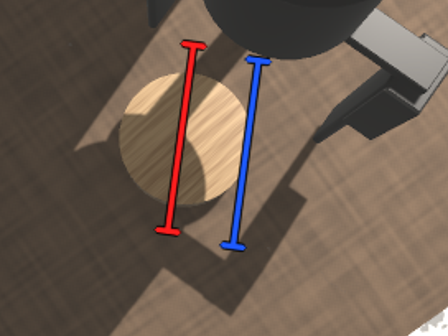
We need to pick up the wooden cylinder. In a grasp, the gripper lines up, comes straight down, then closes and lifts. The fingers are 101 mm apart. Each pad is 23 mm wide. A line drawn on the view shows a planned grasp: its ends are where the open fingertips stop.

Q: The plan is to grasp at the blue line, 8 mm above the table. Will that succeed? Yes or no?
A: No
